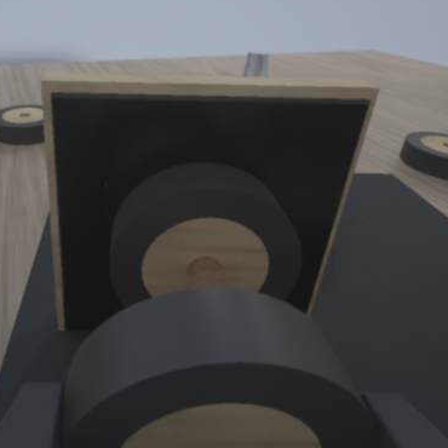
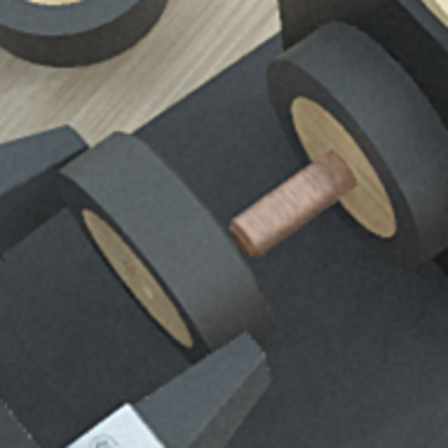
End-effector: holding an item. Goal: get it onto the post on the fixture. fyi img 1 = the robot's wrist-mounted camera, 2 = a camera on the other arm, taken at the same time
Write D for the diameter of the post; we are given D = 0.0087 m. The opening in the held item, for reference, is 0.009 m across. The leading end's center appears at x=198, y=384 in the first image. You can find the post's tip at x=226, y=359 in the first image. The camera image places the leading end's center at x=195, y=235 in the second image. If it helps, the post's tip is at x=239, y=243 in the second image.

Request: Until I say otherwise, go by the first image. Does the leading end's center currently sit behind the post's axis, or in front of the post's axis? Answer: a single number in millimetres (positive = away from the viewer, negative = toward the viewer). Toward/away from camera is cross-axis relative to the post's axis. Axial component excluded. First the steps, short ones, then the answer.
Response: The first image: leading end at x=198, y=384, post at x=226, y=359
The second image: leading end at x=195, y=235, post at x=239, y=243
Let g be the gap along the axis, d the offset away from the first image's camera, and s the offset to the right in the first image
s ≈ -6.4 mm
In the first image it looks 3.4 mm out along the axis: 0.8 g + 0.59 d + 0.03 s = 3.4
In the second image it looks -6.0 mm across the axis (down is positive): 0.63 d + 0.78 s = -6.0
Solving: g = 5.7 mm, d = -1.6 mm
Final answer: -1.6
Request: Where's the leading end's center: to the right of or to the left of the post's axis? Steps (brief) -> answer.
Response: Leading end at x=198, y=384, post at x=226, y=359
Gap along the axis ≈ 5.5 mm
Pushed straight on, it lands at x=194, y=358
Its miss has a component of 32.2 px to the left
Scale that way ≈ 5.04 px/mm
Offset = 32.2 / 5.04 = 6.4 mm
Final answer: left
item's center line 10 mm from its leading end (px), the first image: x=210, y=441
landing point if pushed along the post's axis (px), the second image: x=218, y=219
